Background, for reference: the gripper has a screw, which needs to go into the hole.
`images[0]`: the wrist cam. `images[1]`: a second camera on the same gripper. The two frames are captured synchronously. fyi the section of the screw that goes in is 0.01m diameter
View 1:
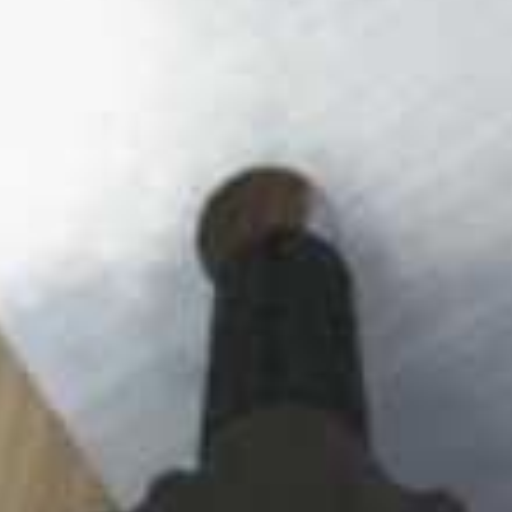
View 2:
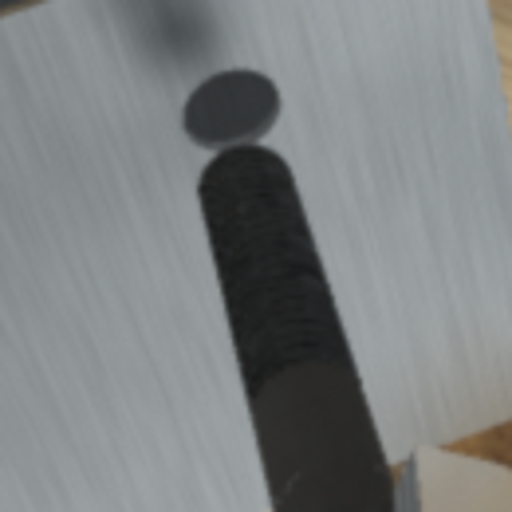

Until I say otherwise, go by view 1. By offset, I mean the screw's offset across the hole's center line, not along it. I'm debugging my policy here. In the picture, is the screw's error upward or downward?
Downward

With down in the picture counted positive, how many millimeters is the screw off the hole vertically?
1.9 mm

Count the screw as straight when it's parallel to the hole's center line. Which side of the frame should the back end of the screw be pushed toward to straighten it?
Right

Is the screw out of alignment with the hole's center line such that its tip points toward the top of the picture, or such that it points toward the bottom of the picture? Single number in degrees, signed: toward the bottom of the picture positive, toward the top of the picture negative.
-8
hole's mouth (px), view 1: (268, 238)
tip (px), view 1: (284, 292)
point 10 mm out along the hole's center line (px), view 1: (279, 259)
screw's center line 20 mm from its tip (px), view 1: (285, 394)
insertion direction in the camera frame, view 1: [-0.09, -0.32, 0.94]
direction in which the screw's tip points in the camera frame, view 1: [0.00, -0.45, 0.90]
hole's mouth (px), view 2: (231, 111)
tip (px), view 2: (244, 183)
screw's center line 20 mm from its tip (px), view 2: (278, 304)
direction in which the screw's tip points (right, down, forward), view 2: [-0.15, -0.42, 0.89]
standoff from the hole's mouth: 12.4 mm
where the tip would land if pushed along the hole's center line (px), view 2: (214, 110)
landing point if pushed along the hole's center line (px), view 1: (270, 264)

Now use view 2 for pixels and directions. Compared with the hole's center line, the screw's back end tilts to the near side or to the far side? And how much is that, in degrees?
8° to the near side

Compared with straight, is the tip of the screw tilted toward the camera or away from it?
The tip is tilted 8° away from the camera.

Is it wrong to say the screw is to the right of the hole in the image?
Yes

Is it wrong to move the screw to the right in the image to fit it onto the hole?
No
